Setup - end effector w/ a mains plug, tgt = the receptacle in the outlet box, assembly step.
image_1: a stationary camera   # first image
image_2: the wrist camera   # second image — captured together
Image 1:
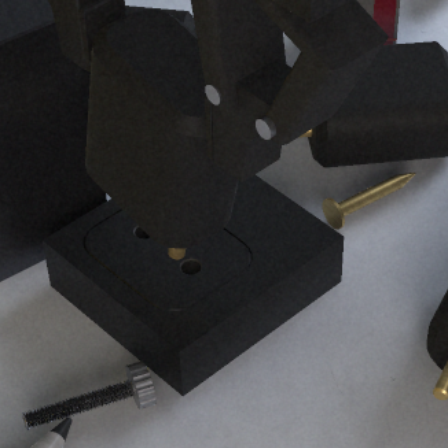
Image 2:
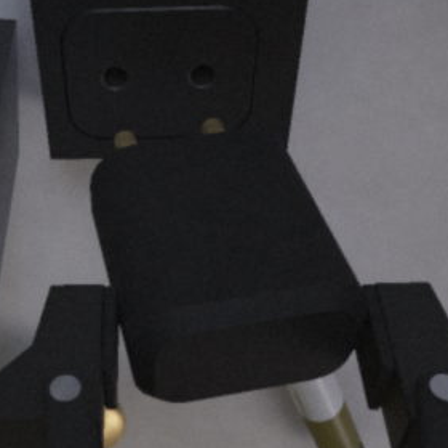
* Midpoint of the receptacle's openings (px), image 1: [167, 248]
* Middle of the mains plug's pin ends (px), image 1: [152, 230]
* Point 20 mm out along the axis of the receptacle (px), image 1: [162, 194]
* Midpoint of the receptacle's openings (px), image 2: [158, 77]
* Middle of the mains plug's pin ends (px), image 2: [167, 131]
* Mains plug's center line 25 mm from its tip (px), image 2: [197, 208]
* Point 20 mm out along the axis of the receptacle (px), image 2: [160, 134]
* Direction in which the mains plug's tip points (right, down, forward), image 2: [-0.18, -0.70, 0.69]
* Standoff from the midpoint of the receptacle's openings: 11.8 mm
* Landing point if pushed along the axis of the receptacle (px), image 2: [166, 98]
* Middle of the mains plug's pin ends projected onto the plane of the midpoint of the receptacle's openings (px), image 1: [155, 261]
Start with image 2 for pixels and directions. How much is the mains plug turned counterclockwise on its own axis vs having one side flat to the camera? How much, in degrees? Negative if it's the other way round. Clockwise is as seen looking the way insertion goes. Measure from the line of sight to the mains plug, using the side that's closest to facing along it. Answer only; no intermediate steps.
-18
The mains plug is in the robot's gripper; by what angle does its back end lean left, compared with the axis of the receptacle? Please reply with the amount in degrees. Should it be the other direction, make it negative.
-12
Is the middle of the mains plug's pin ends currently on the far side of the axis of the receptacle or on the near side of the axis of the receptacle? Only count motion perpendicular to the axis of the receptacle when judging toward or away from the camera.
Far side
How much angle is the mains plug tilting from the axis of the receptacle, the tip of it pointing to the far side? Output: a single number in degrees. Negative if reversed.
1
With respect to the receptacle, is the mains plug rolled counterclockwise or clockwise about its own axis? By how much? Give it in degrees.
1° clockwise
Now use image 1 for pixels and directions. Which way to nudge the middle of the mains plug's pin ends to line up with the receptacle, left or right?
Right
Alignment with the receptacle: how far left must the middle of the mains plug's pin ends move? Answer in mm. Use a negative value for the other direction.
-3.4
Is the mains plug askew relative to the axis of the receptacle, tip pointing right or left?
Left
